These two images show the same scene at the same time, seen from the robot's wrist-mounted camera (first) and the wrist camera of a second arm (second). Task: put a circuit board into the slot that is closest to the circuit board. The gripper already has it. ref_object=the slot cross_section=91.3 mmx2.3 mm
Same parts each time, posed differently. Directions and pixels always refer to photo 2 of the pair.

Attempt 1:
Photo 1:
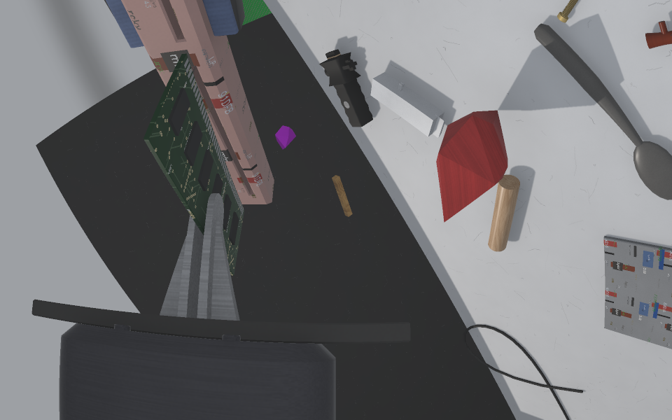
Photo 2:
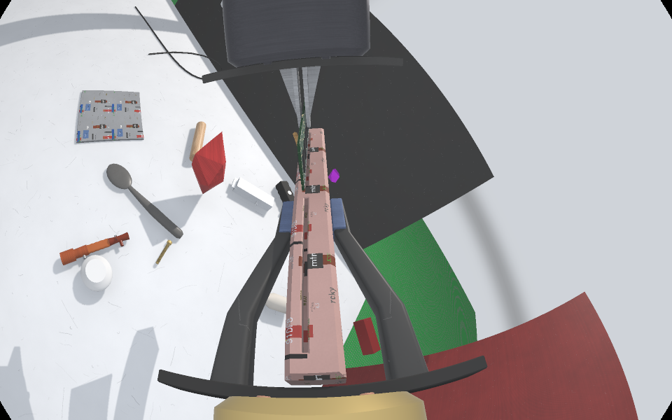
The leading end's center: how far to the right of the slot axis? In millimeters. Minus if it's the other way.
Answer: -1.1
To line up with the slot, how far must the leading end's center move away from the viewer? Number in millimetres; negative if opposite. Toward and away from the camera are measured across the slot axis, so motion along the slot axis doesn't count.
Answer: 10.1
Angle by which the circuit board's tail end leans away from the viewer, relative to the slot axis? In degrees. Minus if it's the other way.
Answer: -6
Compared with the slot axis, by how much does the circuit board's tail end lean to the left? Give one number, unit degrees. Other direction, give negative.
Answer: -1
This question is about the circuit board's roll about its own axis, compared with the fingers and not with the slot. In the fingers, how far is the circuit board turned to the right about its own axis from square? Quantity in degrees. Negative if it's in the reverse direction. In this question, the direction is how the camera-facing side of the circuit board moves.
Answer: 0
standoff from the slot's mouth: 8.3 mm

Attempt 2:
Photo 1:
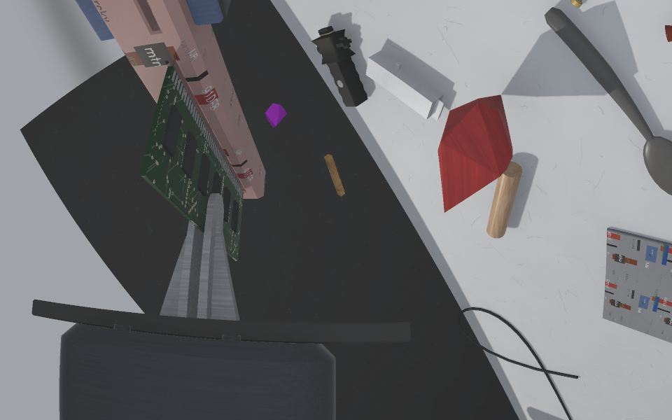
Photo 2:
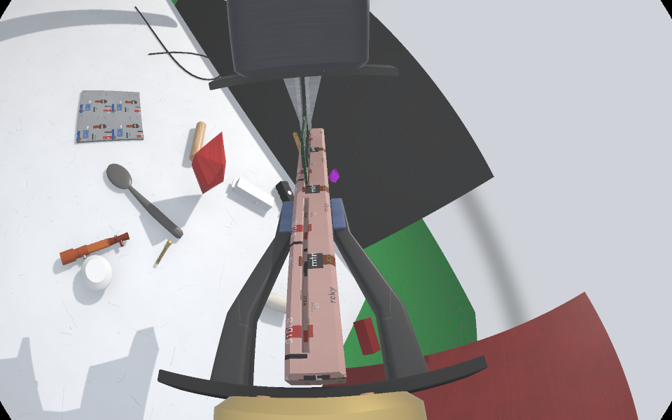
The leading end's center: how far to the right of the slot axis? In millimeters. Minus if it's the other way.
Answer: 0.0
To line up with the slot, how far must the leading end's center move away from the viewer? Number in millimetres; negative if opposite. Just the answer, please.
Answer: 0.0
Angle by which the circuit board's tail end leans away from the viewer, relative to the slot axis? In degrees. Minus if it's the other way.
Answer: 0
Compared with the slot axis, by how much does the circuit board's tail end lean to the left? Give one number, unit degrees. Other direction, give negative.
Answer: 0
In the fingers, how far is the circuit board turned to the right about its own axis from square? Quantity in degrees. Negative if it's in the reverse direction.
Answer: 0
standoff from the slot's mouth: 1.1 mm

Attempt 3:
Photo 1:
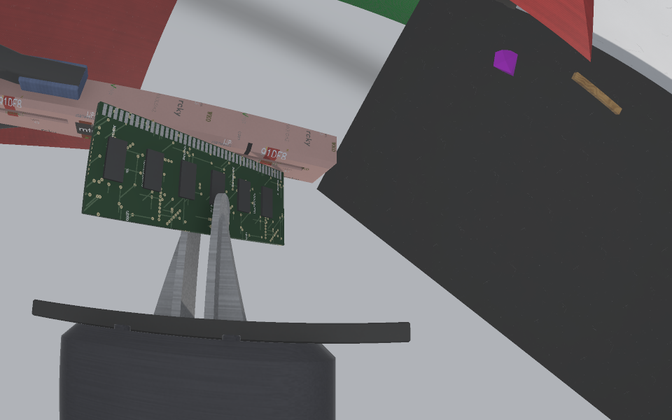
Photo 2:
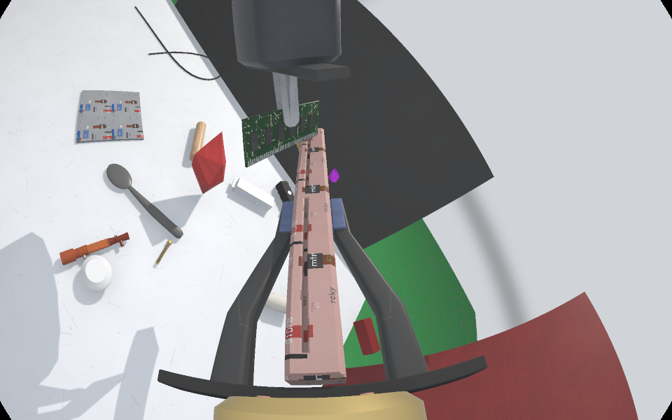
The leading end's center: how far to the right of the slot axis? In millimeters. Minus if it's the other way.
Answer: -16.2
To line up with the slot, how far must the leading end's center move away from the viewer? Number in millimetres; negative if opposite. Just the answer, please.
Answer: -3.0
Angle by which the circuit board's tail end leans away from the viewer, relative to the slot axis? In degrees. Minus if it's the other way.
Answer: 5
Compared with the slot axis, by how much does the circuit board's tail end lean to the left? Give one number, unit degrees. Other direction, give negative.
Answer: -7
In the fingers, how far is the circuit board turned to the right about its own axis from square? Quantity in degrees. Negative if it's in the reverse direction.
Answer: 29
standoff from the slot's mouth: 6.5 mm

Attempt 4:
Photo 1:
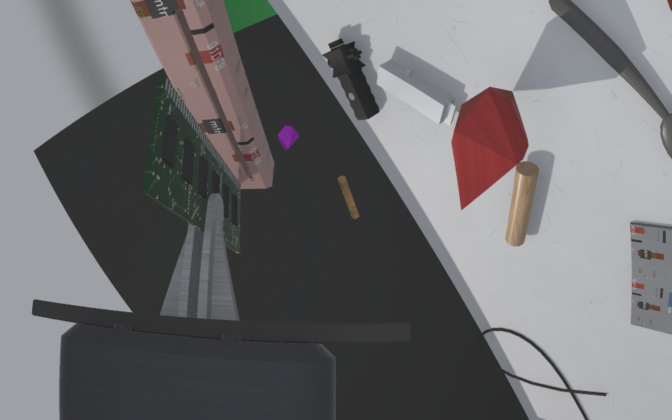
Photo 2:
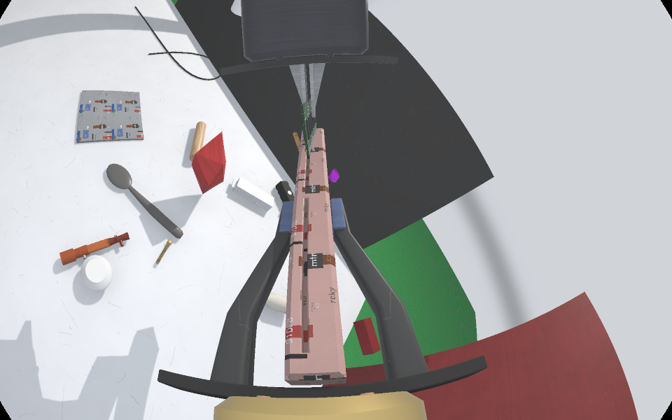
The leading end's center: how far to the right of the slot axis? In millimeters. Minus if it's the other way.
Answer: 4.6
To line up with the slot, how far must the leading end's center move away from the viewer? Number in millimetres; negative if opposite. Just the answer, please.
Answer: -6.5
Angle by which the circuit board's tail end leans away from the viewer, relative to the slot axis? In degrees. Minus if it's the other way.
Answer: 11
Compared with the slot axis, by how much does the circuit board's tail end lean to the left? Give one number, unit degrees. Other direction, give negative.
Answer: 3
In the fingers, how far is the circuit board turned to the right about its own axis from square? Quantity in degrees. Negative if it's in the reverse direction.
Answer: 0
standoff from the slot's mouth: 8.8 mm

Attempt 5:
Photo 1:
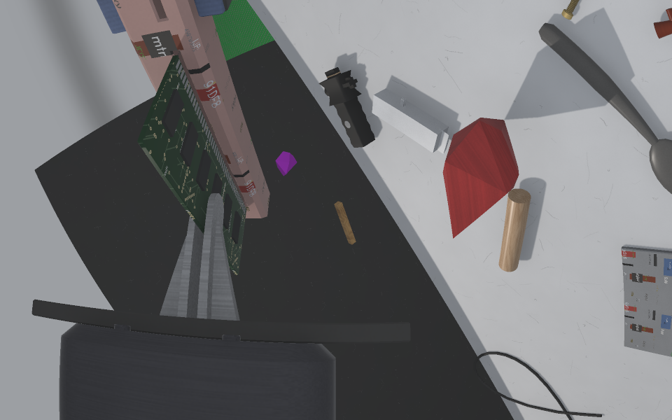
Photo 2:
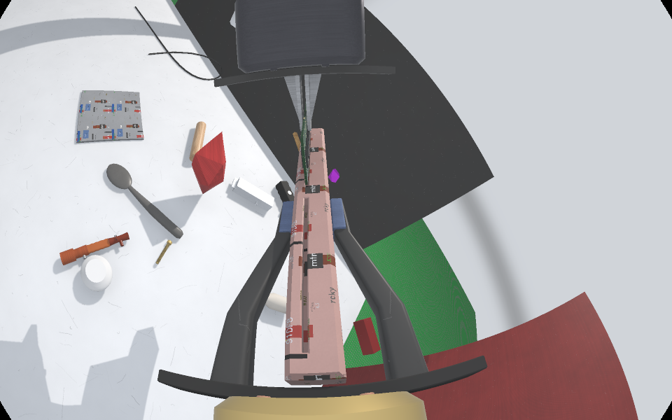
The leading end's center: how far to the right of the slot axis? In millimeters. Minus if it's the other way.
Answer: 0.0
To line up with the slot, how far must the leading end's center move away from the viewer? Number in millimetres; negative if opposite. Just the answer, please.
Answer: -0.3
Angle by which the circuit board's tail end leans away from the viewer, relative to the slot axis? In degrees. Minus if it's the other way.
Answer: 0
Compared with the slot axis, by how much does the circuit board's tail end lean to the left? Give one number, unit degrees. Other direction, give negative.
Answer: 0
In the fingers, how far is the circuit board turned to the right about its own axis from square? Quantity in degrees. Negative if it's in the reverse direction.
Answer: 2
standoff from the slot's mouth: 0.7 mm

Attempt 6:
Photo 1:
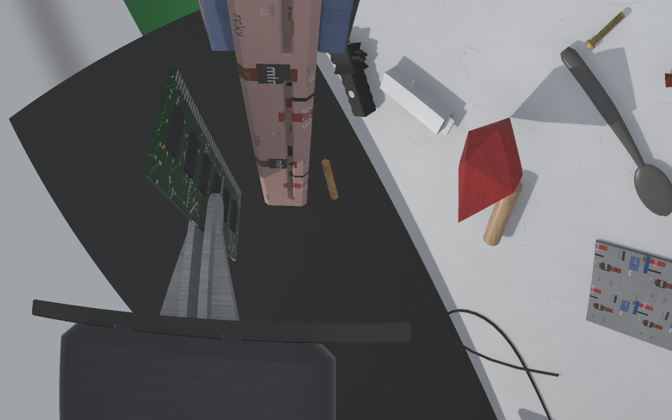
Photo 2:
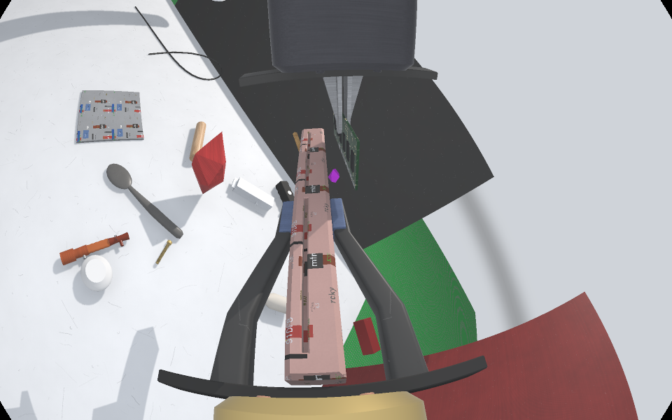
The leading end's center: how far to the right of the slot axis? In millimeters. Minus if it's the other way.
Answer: 27.6
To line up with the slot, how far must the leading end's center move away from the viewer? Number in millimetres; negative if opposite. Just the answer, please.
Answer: 10.2
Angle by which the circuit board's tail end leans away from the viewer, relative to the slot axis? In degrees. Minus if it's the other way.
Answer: 0
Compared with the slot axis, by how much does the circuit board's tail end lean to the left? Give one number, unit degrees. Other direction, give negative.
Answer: 0
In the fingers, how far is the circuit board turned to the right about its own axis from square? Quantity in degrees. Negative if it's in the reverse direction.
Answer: -1
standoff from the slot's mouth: 2.1 mm
